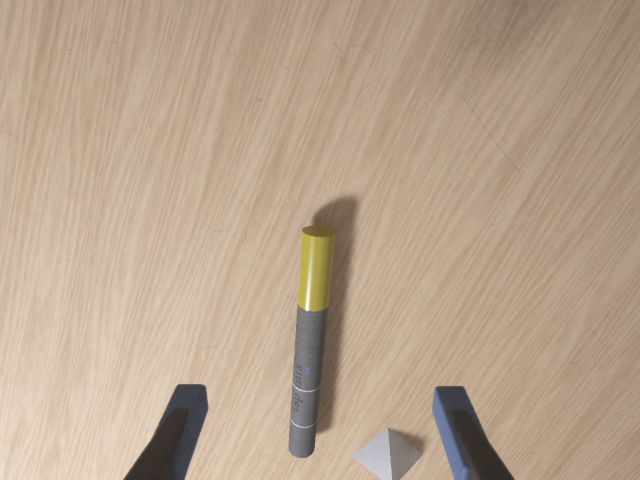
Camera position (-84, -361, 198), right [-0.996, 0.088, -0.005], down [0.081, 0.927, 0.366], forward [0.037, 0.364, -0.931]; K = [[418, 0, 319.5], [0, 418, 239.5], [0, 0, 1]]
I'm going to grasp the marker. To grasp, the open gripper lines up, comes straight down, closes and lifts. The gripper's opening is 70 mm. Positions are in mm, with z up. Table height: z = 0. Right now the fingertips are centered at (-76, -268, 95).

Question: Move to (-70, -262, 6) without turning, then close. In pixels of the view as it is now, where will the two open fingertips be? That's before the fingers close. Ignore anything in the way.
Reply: (243, 283) and (379, 284)

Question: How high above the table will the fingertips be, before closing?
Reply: 6 mm

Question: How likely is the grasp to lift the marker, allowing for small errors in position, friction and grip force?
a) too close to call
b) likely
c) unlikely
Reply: b
